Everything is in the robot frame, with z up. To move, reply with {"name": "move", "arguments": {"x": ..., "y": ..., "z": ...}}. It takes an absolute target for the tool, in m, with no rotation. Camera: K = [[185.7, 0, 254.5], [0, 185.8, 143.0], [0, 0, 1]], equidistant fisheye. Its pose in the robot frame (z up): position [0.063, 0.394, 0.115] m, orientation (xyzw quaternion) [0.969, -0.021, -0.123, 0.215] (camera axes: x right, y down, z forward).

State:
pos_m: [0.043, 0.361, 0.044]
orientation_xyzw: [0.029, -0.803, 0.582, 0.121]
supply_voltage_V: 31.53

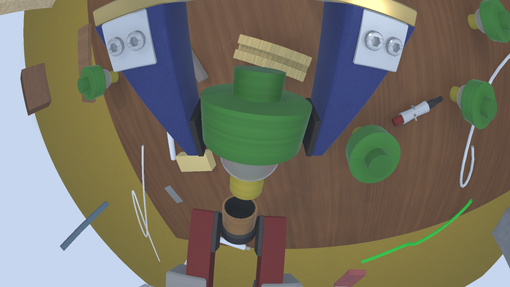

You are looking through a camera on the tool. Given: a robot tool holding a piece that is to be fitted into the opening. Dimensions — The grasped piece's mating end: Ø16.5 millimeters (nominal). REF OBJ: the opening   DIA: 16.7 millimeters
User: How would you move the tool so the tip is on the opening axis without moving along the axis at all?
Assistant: {"name": "move", "arguments": {"x": 0.041, "y": 0.361, "z": 0.045}}
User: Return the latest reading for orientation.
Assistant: [0.029, -0.803, 0.582, 0.121]
